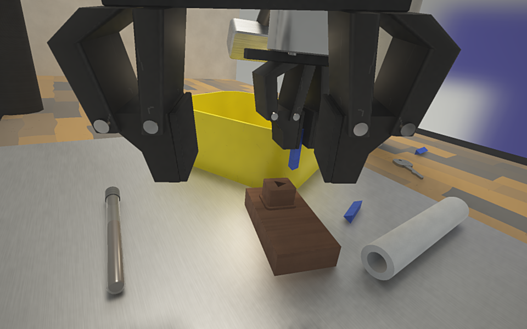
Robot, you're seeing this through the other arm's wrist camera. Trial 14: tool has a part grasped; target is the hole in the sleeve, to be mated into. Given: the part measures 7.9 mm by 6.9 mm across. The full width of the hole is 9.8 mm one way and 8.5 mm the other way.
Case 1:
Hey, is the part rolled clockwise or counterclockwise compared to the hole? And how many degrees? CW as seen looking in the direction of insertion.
Unclear from this view: probably between 30° clockwise and 15° counterclockwise. I'd look again from closer, or from another side.
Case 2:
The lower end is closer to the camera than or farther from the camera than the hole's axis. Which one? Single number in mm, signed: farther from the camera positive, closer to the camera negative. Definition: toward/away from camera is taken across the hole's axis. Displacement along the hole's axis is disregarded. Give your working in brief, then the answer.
Lower end at [292, 168], hole at [279, 183]
Gap along the axis ≈ 10.3 mm
Pushed straight in, it lands at [290, 180]
Its miss has a component of 5.2 px farther from the camera
Scale that way ≈ 0.59 px/mm
Offset = 5.2 / 0.59 = 8.8 mm
=> 8.8
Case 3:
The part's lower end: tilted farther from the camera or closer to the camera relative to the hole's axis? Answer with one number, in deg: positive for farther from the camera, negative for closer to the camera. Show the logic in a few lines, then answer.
If it were straight, the part would be seen about 67° from end-on
It's seen about 67° from end-on
Its rear end leans 67 - 67 = 0°
=> 0
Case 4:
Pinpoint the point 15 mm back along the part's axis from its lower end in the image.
[295, 149]
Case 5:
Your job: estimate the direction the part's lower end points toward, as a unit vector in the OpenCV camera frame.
[-0.09, 0.92, 0.39]
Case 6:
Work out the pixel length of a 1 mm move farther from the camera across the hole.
0.6
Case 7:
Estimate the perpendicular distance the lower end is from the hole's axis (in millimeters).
12.0 mm
